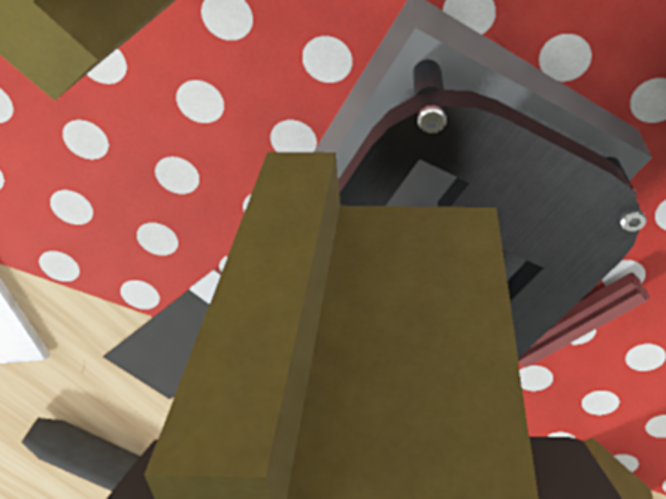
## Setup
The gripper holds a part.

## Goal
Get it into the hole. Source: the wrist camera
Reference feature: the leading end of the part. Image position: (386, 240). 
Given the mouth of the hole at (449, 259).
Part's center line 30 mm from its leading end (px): (372, 423)
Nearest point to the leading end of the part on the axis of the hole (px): (454, 307)
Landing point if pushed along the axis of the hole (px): (387, 194)
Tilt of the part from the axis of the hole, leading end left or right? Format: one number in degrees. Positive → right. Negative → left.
3
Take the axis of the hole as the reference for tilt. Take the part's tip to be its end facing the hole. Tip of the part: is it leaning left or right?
Right.
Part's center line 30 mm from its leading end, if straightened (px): (384, 424)
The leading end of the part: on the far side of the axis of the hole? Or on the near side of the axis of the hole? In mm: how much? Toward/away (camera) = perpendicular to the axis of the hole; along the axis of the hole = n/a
Near side, 15.8 mm
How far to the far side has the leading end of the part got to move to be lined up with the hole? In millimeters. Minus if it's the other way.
15.8
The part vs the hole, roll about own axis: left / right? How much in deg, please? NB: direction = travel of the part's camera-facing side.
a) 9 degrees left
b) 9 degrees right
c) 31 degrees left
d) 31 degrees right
c
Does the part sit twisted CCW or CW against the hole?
It sits twisted 31° CCW.
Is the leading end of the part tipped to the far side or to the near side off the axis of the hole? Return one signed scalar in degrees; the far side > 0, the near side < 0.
1
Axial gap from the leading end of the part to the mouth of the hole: 11.1 mm
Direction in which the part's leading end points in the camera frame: [0.02, -0.55, 0.84]
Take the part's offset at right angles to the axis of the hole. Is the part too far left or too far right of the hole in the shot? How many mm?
Left, 10.2 mm
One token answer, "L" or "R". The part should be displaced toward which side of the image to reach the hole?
R
